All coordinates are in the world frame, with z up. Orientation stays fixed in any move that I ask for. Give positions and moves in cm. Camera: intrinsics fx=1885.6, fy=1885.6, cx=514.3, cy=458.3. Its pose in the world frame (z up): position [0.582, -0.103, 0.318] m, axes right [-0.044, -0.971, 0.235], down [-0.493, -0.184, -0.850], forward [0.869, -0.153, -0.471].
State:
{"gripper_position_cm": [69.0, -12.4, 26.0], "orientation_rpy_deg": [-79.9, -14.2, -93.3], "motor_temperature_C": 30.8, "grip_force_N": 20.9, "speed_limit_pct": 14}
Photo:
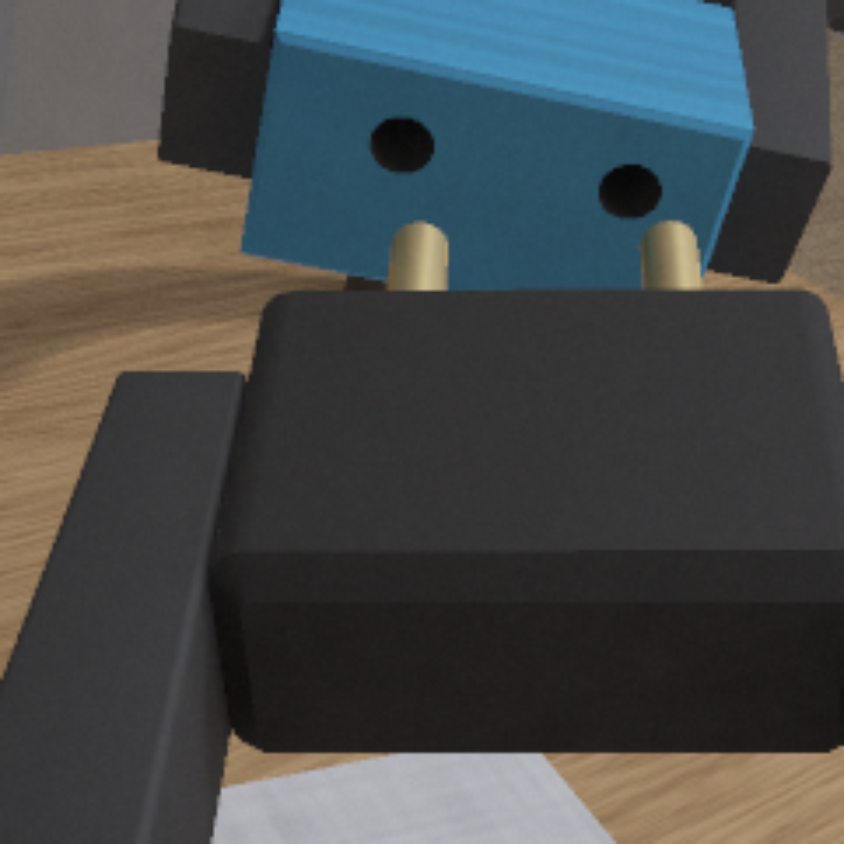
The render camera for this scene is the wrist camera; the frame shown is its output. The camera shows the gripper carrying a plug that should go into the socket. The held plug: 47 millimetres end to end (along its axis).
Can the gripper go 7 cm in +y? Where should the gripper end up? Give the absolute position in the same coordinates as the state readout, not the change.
[69.0, -5.4, 26.0]

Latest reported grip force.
20.9 N
